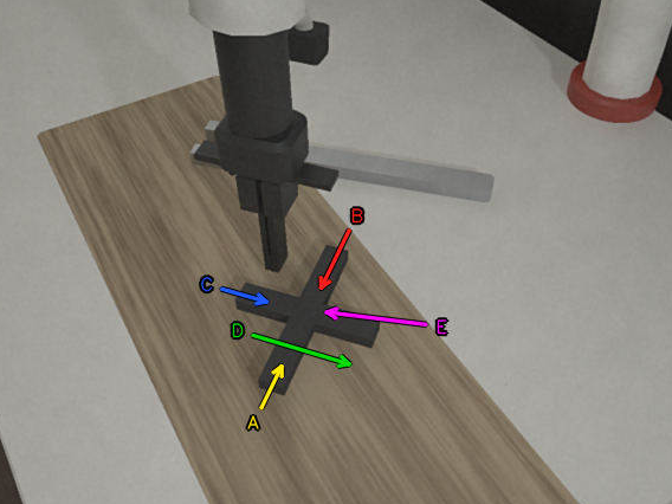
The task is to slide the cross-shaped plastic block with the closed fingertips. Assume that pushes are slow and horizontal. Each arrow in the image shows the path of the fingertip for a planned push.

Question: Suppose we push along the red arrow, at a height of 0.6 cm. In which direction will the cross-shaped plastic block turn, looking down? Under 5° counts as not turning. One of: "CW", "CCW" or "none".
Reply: none
